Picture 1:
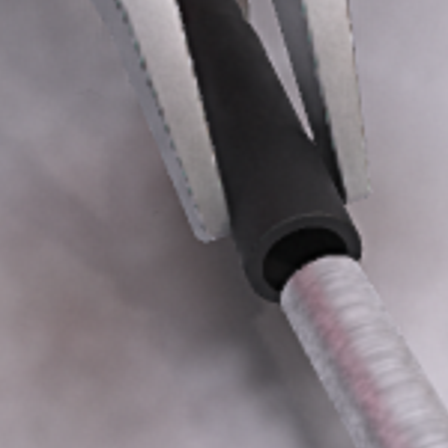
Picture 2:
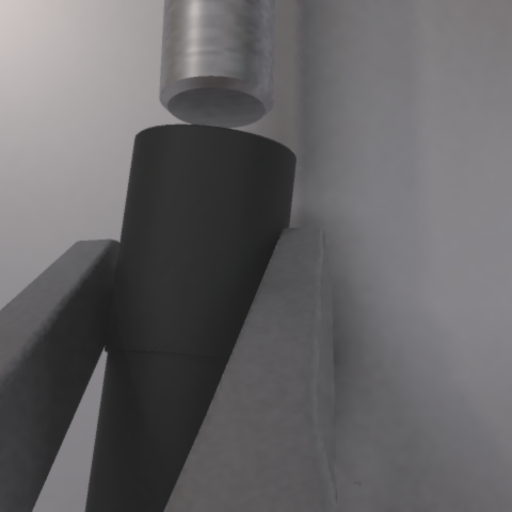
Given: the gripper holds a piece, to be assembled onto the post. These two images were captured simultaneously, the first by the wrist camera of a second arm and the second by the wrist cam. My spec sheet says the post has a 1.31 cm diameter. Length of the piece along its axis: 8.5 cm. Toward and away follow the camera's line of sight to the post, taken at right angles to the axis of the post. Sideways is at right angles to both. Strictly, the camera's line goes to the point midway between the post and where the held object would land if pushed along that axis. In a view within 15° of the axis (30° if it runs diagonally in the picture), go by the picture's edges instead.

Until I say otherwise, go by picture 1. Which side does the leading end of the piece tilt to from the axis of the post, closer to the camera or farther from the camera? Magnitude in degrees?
closer, 8.4°
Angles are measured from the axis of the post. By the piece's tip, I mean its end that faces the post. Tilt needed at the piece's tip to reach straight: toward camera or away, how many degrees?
Away, 8.4°
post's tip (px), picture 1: (318, 283)
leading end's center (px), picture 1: (305, 261)
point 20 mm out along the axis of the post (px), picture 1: (269, 196)
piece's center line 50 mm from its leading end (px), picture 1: (229, 87)
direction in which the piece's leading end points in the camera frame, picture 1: [0.23, 0.63, -0.74]
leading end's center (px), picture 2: (217, 147)
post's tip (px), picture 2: (216, 108)
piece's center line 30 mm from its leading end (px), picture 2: (183, 414)
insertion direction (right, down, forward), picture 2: [-0.03, -0.95, 0.32]
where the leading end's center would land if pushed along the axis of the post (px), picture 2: (218, 108)
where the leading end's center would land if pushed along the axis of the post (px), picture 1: (317, 283)
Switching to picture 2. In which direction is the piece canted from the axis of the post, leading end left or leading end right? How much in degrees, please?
right, 5.0°
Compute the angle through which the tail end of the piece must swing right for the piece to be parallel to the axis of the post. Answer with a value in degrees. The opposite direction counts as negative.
5.0
